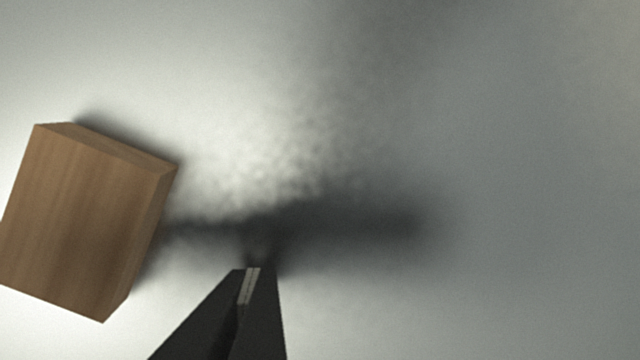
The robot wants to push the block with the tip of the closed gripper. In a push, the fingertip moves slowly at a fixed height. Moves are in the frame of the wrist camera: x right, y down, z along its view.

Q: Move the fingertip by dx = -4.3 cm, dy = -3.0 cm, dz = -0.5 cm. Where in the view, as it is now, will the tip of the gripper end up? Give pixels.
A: [83, 168]

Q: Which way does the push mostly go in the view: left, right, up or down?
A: left

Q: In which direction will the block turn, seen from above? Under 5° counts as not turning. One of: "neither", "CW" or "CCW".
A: CCW
